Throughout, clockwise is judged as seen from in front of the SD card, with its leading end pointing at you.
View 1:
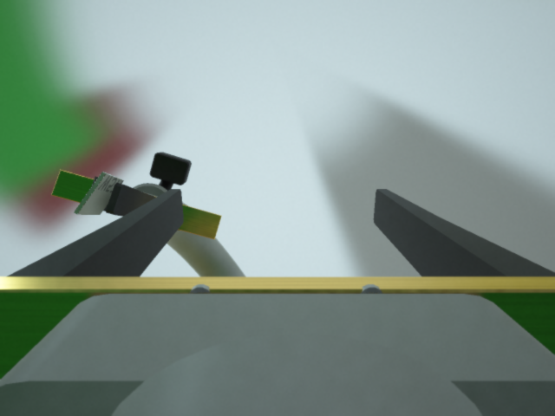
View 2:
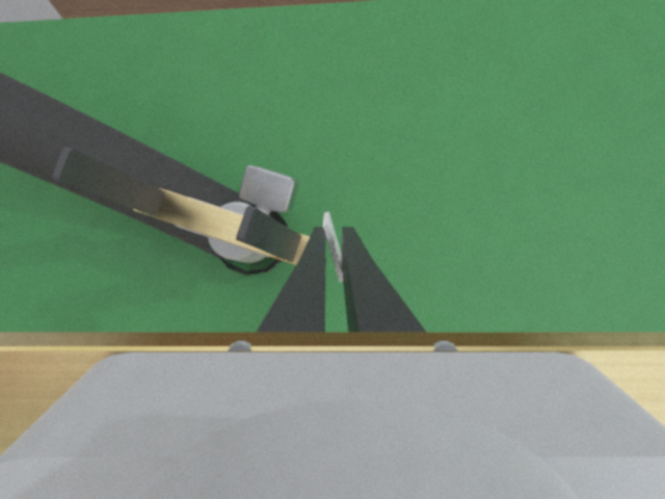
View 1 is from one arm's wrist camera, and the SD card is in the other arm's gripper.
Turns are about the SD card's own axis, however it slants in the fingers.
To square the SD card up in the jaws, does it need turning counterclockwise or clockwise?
counterclockwise
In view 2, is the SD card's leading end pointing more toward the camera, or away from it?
away
